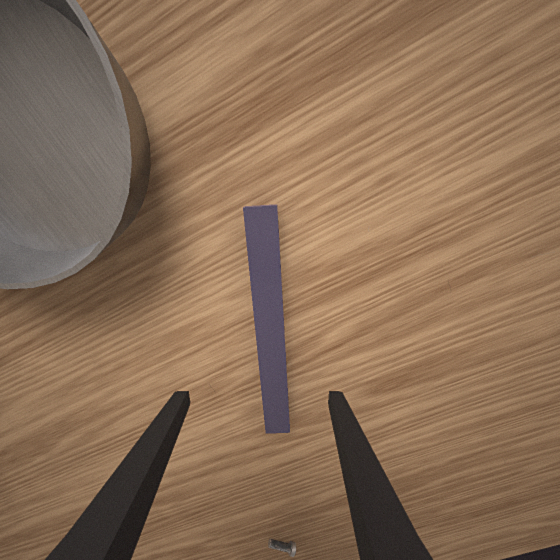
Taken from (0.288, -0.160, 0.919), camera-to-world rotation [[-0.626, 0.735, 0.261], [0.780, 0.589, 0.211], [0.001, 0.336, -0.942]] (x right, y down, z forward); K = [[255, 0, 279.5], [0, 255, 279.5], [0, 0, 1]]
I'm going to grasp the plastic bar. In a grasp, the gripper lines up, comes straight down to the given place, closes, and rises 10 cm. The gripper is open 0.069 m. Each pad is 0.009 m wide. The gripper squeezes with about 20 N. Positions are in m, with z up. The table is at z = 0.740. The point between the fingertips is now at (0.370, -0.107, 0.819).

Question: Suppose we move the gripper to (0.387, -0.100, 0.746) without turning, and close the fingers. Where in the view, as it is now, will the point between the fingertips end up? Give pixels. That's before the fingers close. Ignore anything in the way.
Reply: (261, 343)

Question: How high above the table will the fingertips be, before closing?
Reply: 0.006 m

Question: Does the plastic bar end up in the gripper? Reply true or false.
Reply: true
